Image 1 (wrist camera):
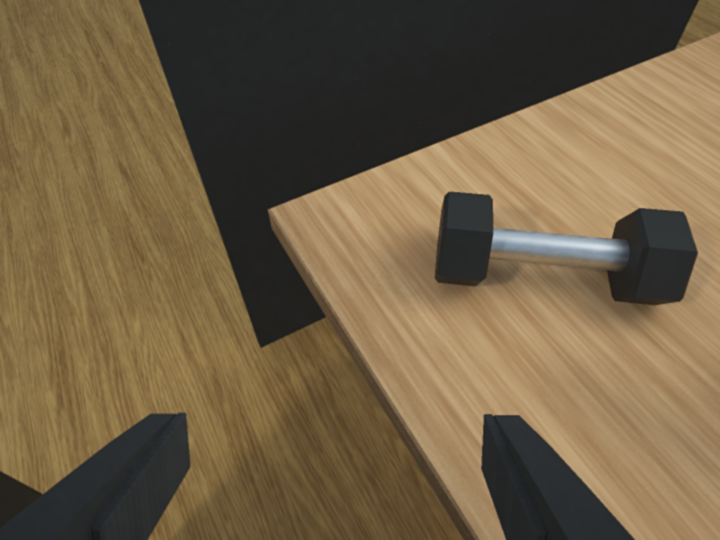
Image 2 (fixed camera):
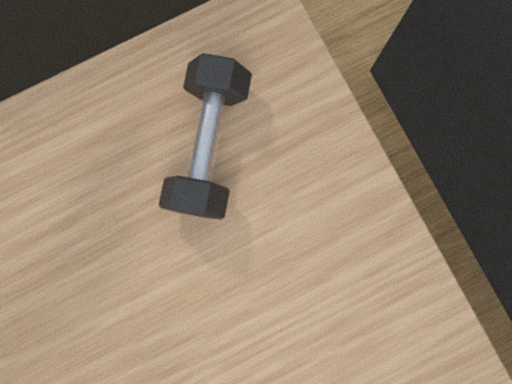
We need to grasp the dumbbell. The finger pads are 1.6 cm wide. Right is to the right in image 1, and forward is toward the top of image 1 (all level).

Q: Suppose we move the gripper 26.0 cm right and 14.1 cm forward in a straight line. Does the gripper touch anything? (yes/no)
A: no
